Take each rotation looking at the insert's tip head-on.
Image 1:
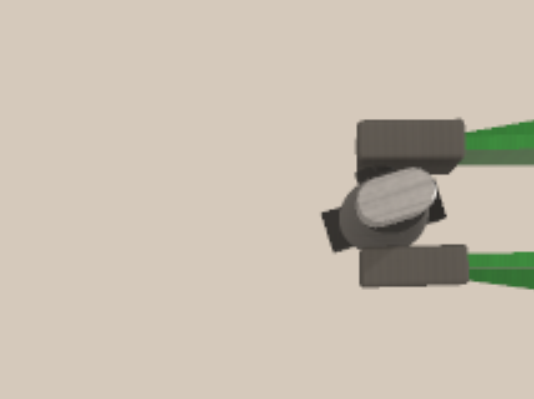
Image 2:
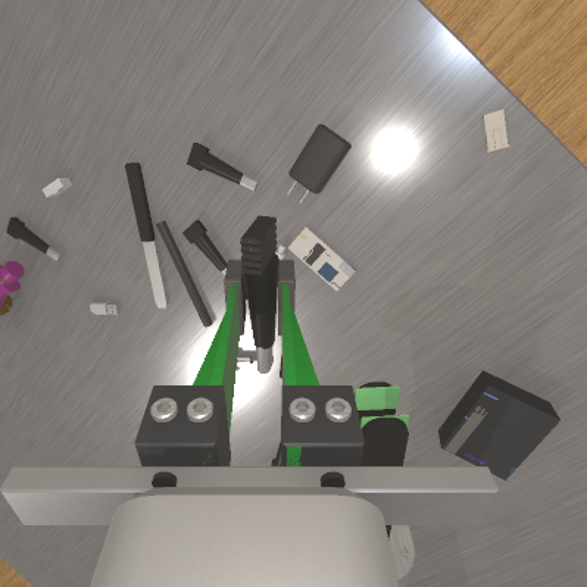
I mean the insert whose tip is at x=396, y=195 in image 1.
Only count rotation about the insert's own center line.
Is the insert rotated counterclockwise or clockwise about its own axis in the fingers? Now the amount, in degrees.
16 degrees counterclockwise
